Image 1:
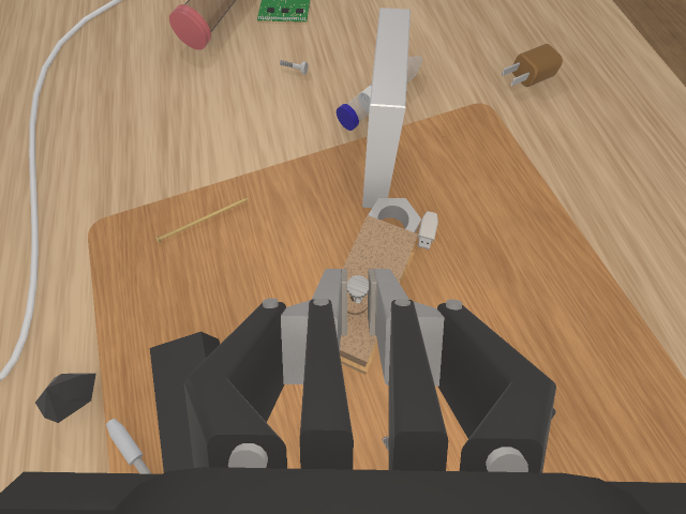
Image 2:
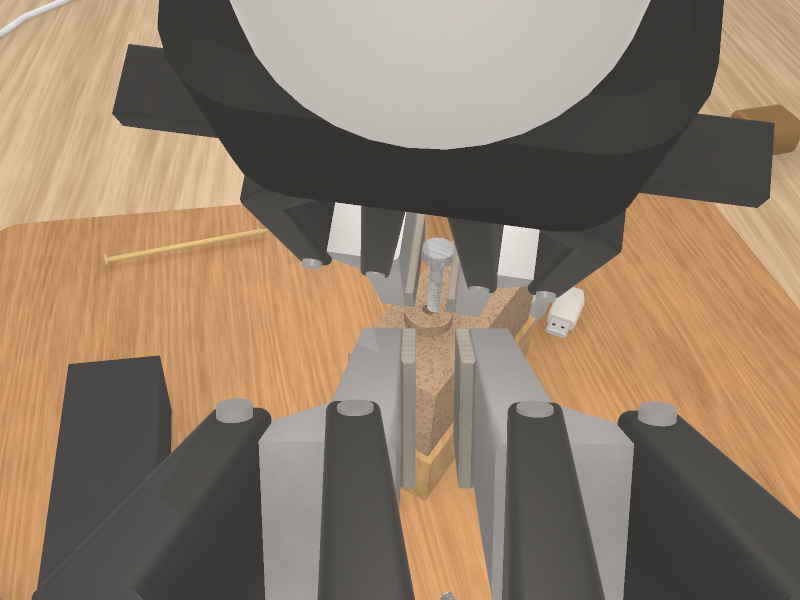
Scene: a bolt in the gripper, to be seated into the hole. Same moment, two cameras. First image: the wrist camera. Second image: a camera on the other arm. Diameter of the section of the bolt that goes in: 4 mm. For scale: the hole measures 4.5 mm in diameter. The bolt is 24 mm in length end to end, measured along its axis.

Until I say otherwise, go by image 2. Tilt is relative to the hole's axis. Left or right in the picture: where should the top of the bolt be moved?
Right

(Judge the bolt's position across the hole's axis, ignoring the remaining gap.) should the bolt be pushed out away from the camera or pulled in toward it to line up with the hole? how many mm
pushed out away from the camera, 1.6 mm

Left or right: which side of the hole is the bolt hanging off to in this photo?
right
